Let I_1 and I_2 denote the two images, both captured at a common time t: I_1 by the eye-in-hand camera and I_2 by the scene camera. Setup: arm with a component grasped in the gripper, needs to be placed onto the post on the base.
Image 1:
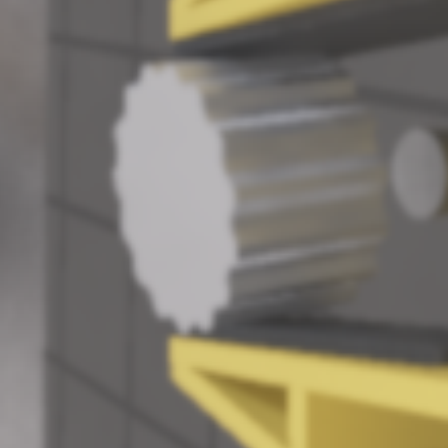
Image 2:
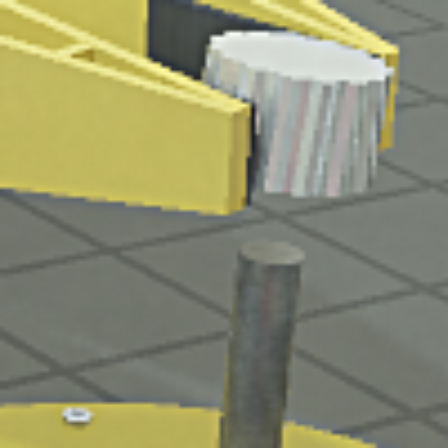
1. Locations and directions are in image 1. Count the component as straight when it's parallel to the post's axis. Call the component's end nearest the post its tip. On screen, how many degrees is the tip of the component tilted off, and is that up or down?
5°, up
